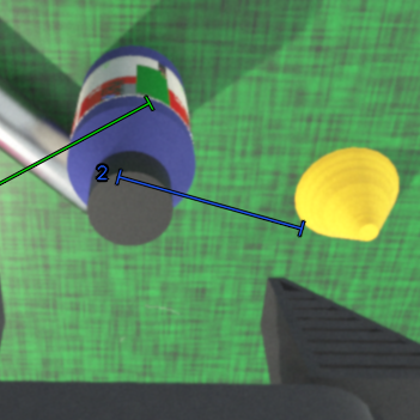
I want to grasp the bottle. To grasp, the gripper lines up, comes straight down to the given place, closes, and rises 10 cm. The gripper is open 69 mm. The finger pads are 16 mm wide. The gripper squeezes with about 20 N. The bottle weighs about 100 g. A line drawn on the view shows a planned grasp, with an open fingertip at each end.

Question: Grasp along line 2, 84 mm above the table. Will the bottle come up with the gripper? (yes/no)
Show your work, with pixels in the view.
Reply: Open fingertips: (118, 176) and (301, 228)
Way in: a finger hits the bottle at (111, 177).
Answer: no
